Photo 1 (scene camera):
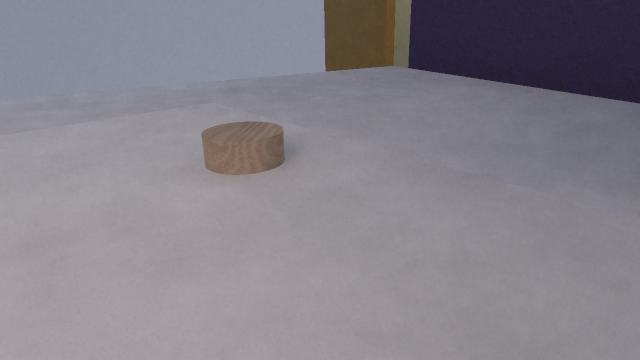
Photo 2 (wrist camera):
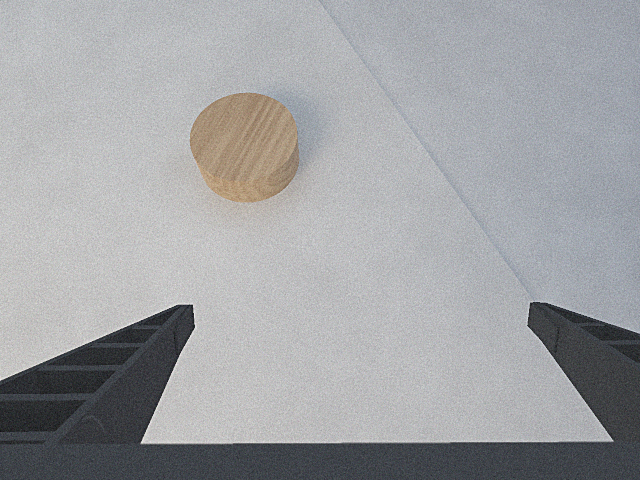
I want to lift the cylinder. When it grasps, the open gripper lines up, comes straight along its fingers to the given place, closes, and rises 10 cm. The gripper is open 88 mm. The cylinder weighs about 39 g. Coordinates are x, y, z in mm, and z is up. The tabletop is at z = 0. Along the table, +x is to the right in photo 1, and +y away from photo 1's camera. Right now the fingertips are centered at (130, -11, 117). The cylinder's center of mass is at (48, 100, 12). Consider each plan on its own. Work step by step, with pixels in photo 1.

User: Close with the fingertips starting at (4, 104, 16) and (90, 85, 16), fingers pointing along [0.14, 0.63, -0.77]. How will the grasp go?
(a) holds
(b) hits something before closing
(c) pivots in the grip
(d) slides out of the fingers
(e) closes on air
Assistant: Open fingertips: (185, 140) and (299, 145)
Their height above the table: 16 mm
Way in: clear.
The fingers overlap it by 13 mm from their tips.
Width at the pads: 58 mm
Once gripped, the pads press on it about 10° from head-on.
Weight: about 39 g
Center of mass: (244, 146)
The pads can hold that.
Answer: a

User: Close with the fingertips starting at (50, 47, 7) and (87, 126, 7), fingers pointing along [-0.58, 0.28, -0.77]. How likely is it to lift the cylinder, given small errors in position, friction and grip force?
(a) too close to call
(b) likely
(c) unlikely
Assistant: Open fingertips: (233, 176) and (298, 141)
Their height above the table: 7 mm
Way in: clear.
The fingers overlap it by 12 mm from their tips.
They meet a corner or a slope.
That's too steep for friction to hold.
Answer: c

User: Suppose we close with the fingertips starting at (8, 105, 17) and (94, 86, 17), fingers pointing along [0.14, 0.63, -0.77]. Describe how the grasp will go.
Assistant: Open fingertips: (191, 138) and (304, 143)
Their height above the table: 17 mm
Way in: clear.
The fingers overlap it by 12 mm from their tips.
Width at the pads: 58 mm
Once gripped, the pads press on it head-on.
Weight: about 39 g
Center of mass: (244, 146)
The pads can hold that.
Answer: It's held firmly, and lifts cleanly.
